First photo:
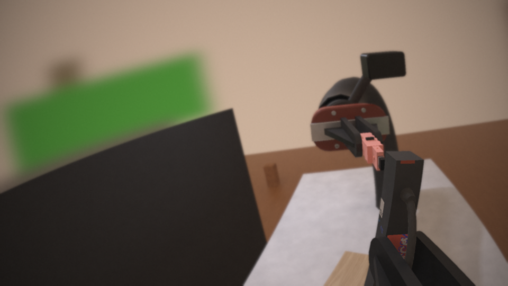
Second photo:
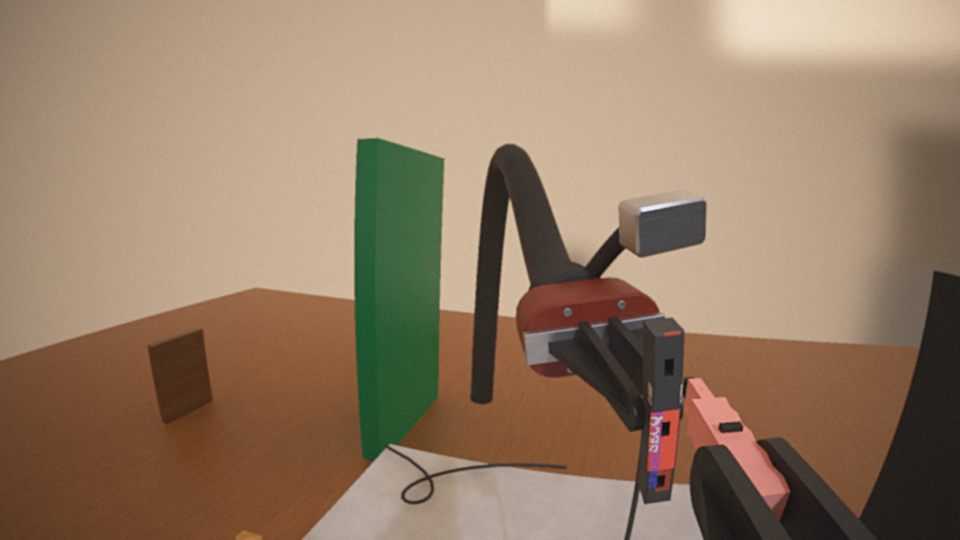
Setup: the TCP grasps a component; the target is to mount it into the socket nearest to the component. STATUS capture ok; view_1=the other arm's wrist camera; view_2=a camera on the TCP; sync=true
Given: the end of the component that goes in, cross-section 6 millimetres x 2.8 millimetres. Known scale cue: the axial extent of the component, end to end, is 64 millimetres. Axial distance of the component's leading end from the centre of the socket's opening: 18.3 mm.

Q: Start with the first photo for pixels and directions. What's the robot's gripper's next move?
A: Tilt the component's rear end 2° to the left, pivoting on its tip. Twist it 5° anticlockwise, as seen from its rear end. Move the component 0.9 mm to the right and 1.7 mm toward the bottom of the picture. Then slide it straight in.

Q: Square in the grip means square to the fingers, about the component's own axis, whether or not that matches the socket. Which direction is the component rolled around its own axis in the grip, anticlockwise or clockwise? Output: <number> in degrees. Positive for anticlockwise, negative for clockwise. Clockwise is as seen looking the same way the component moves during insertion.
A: 0
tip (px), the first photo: [383, 165]
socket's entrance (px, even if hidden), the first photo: [394, 180]
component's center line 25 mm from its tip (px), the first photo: [374, 152]
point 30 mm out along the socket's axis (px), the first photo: [378, 162]
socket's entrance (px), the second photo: [669, 367]
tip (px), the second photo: [686, 385]
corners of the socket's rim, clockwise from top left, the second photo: [664, 359], [674, 358], [673, 375], [664, 376]
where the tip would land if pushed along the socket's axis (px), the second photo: [671, 362]
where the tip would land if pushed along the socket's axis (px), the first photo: [393, 176]

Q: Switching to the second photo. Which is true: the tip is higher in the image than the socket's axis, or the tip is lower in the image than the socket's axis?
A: higher

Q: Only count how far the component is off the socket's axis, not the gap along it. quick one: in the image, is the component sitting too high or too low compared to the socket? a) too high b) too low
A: a
